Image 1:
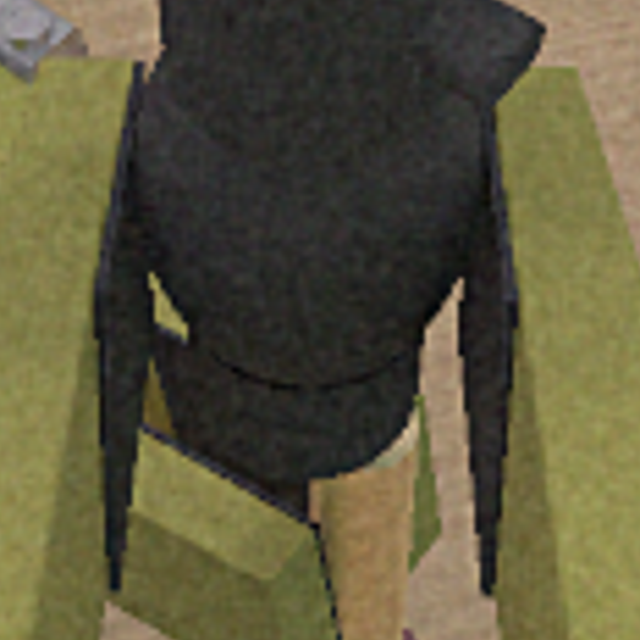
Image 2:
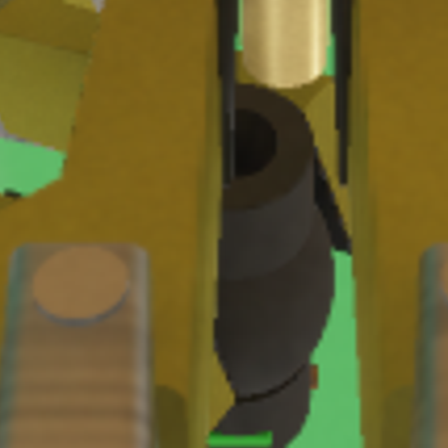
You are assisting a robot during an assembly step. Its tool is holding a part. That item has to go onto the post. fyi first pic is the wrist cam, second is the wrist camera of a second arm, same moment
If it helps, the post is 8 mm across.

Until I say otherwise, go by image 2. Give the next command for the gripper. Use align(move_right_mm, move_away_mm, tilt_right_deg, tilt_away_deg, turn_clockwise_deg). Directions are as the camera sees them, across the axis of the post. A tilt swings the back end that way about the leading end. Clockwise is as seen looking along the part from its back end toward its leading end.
align(5.0, 1.6, 0, -1, 0)
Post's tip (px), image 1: (364, 419)
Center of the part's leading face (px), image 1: (304, 381)
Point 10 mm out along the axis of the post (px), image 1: (367, 343)
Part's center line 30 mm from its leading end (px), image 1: (309, 98)
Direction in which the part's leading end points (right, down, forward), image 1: [-0.02, 0.62, 0.79]
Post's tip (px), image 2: (284, 60)
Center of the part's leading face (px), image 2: (233, 142)
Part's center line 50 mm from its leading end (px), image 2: (242, 409)
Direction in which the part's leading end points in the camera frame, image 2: [0.00, -0.76, -0.65]
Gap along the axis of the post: 9.7 mm
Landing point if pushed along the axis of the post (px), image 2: (231, 74)
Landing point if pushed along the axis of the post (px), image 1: (305, 454)
